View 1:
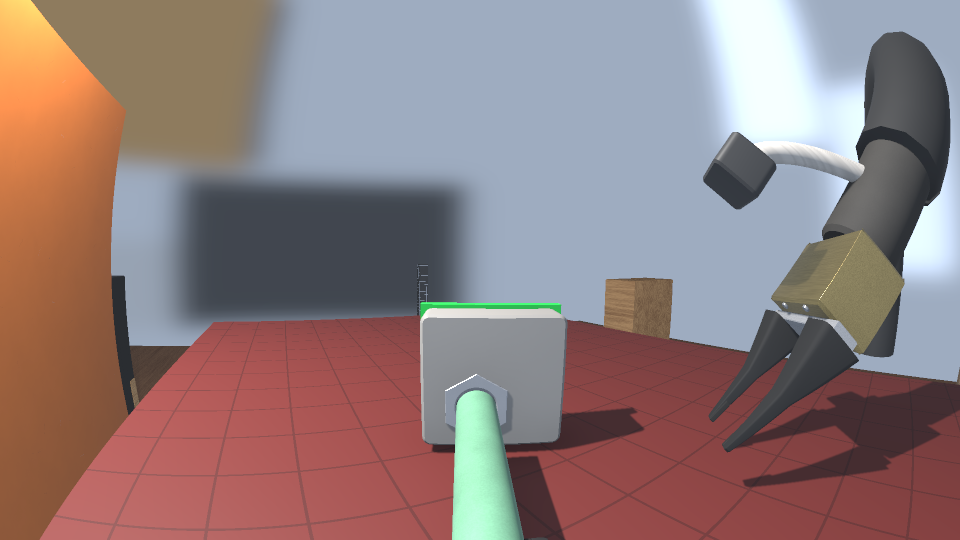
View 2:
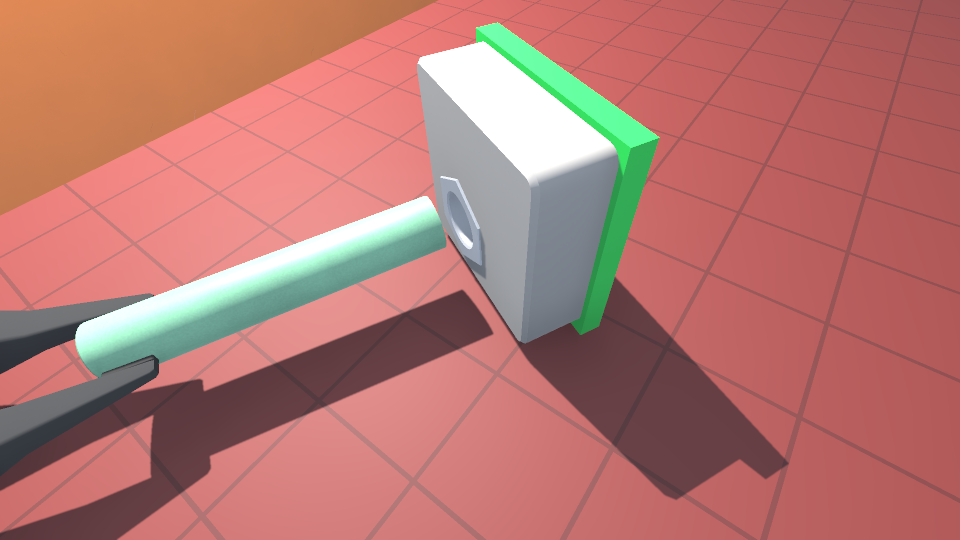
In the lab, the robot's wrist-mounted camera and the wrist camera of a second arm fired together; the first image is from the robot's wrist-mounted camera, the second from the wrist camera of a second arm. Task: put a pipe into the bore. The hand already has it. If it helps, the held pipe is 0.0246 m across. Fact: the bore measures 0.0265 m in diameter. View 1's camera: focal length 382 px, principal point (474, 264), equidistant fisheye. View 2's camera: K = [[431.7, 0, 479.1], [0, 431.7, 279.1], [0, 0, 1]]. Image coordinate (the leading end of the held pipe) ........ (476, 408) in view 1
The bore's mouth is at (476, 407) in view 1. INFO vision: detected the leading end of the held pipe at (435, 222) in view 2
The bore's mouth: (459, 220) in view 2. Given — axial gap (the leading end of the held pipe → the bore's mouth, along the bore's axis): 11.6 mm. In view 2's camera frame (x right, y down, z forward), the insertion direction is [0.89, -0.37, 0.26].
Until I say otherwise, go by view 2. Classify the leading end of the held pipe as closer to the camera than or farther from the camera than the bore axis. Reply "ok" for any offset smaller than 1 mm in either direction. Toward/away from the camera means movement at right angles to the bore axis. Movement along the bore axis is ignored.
closer

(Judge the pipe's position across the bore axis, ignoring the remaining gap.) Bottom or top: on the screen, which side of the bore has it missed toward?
top

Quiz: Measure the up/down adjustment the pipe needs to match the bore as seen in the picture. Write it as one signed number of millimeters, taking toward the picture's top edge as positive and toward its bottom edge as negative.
-3.2 mm

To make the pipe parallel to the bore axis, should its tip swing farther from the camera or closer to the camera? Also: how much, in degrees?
farther, 1.3°

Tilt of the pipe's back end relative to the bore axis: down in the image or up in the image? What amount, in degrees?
down, 1.3°
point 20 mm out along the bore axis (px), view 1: (477, 420)
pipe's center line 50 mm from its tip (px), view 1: (479, 449)
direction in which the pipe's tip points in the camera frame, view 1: [-0.03, -0.05, 1.00]
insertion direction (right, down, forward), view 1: [-0.03, -0.02, 1.00]
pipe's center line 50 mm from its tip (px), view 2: (326, 264)
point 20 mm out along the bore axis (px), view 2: (419, 235)
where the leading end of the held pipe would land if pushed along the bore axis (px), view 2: (458, 213)
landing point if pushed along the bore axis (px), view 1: (475, 401)

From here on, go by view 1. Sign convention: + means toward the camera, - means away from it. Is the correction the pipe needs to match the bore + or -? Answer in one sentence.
The correction is -.

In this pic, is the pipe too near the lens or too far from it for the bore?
Too near
